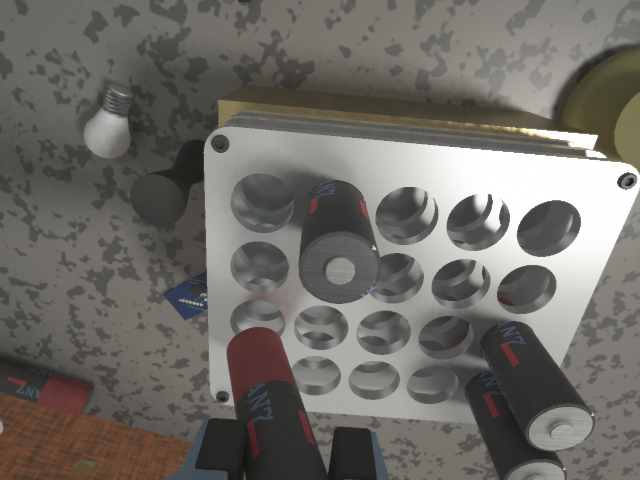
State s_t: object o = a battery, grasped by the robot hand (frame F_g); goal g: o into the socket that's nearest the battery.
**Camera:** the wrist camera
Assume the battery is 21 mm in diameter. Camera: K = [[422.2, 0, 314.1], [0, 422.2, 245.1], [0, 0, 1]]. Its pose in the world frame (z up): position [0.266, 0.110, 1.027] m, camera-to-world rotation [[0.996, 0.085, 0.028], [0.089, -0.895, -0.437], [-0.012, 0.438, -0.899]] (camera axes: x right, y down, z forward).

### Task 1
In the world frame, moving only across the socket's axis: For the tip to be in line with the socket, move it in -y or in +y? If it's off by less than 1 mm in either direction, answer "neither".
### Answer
+y
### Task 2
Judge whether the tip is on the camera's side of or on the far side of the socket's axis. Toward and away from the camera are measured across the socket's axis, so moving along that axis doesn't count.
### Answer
Far side
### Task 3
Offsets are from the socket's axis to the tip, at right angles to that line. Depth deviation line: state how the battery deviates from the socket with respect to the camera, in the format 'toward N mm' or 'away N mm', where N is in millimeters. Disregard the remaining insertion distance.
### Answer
away 5 mm
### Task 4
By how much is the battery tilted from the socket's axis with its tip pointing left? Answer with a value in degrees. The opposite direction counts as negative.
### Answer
17
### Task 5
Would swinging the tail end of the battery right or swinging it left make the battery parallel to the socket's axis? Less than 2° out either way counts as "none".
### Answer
Left
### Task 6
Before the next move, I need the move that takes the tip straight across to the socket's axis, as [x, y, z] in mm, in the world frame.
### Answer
[-0.2, 5.3, 0.0]
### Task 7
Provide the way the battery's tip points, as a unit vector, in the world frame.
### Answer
[-0.29, -0.01, -0.96]
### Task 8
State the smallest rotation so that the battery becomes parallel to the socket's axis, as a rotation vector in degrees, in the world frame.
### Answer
[1, -17, 0]
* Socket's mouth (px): [257, 323]
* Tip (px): [254, 349]
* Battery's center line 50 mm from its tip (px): [284, 466]
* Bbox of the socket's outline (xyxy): [230, 300, 285, 345]
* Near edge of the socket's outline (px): [262, 300]
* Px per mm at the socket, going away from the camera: 2.1
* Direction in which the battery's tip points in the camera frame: [-0.28, -0.43, 0.86]
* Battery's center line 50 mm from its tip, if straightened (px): [228, 472]
